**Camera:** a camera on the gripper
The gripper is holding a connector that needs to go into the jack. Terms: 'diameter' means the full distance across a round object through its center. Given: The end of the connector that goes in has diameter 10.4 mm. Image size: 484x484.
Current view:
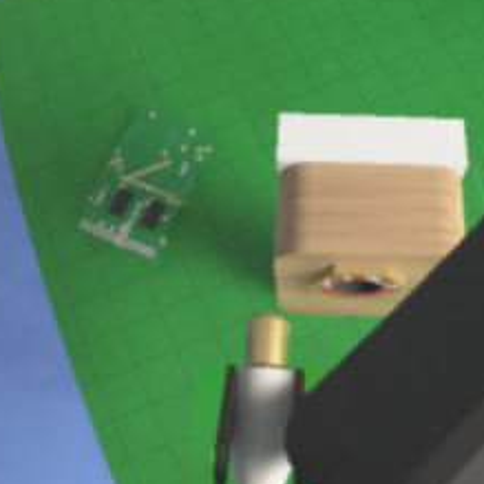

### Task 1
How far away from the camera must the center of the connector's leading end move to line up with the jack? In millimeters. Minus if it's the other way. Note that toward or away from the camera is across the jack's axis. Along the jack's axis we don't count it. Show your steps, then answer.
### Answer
Tip at (268, 317), jack at (357, 287)
Gap along the axis ≈ 0.2 mm
Pushed straight in, it lands at (268, 316)
Its miss has a component of 31.4 px farther from the camera
Scale that way ≈ 1.17 px/mm
Offset = 31.4 / 1.17 = 26.8 mm
So: -26.8
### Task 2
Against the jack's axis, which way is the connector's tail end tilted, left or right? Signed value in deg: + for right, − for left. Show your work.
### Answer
Tip at (268, 317)
30 mm back along its center line: (262, 439)
If it were straight, that would be at (262, 439)
The difference has a component of 0.0 px left
At about 4.29 px/mm, that's 0.0 / 4.29 = 0.0 mm
Its tail end leans asin(0.0 / 30) = 0° that way
So: 0
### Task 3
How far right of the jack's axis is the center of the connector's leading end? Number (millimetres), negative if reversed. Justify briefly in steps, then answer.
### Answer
Tip at (268, 317), jack at (357, 287)
Gap along the axis ≈ 0.2 mm
Pushed straight in, it lands at (268, 316)
Its miss has a component of 87.6 px left
Scale that way ≈ 4.45 px/mm
Offset = 87.6 / 4.45 = 19.7 mm
So: -19.7
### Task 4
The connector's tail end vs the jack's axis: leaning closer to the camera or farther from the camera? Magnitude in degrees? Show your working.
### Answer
If it were straight, the connector would be seen about 76° from end-on
It's seen about 76° from end-on
Its tail end leans 76 - 76 = 0°
So: 0 degrees
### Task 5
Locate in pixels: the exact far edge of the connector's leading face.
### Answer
(269, 320)
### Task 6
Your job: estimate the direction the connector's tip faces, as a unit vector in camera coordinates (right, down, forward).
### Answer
[0.04, -0.90, 0.44]
